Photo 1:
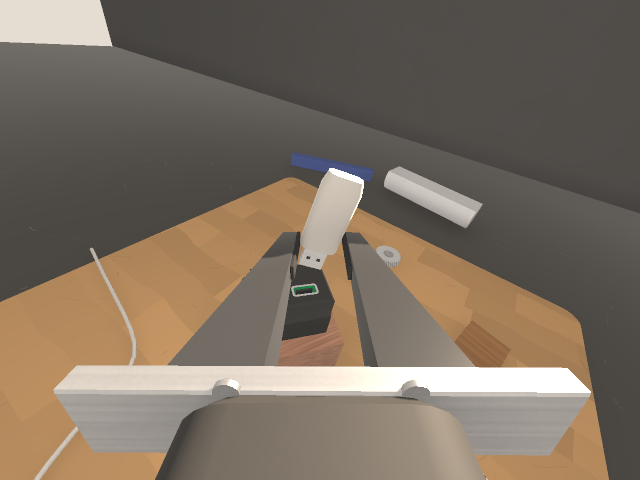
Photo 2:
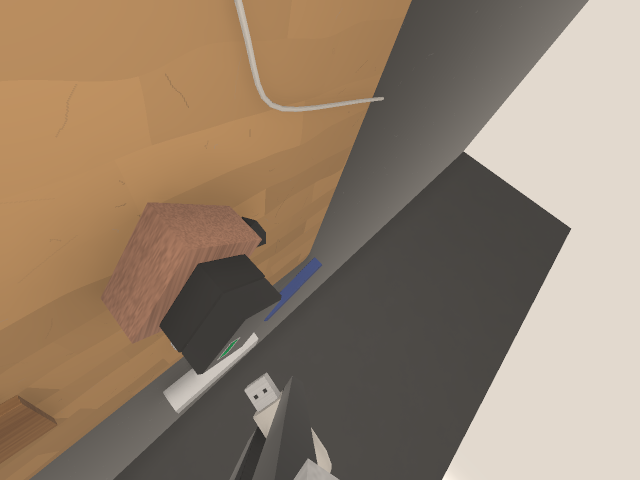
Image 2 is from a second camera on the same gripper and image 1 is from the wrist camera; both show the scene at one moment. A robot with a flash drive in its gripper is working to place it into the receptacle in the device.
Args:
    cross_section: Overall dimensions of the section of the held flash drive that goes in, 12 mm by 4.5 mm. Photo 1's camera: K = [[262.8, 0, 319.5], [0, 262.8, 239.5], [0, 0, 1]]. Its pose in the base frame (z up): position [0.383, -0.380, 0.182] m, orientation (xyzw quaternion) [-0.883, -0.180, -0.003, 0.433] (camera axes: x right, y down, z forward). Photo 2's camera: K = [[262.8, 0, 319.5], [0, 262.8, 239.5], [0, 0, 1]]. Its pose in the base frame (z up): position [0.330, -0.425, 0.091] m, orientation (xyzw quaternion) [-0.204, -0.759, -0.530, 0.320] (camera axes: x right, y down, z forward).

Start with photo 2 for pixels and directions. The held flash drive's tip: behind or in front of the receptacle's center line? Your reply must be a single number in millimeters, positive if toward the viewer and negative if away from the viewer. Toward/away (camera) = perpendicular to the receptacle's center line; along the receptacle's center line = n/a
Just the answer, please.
-0.2
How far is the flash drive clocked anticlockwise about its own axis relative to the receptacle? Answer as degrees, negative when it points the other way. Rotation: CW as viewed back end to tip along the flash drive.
-17
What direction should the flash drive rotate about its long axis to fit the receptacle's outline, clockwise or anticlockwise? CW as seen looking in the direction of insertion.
Anticlockwise
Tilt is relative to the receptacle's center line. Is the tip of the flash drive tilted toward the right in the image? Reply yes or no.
yes
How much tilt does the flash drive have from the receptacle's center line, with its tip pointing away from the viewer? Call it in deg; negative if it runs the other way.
-11
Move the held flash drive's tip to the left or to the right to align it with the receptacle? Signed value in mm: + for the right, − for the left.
-0.2
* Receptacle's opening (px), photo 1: (304, 289)
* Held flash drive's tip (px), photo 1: (309, 264)
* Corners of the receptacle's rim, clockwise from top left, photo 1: (293, 287), (314, 285), (316, 292), (295, 295)
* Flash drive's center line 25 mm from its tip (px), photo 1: (326, 225)
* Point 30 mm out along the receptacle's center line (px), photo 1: (312, 251)
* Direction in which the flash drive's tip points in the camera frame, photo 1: [-0.33, 0.79, 0.51]
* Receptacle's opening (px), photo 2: (228, 348)
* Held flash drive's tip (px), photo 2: (255, 380)
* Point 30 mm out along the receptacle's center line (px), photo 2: (268, 397)
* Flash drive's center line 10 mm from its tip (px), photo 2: (267, 399)
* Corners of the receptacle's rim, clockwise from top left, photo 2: (231, 343), (238, 338), (226, 353), (218, 358)
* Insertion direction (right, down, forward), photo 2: [-0.70, -0.67, 0.23]
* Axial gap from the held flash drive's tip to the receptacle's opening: 20.2 mm
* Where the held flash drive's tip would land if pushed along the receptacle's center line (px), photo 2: (229, 348)
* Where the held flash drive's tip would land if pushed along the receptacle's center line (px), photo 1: (304, 289)
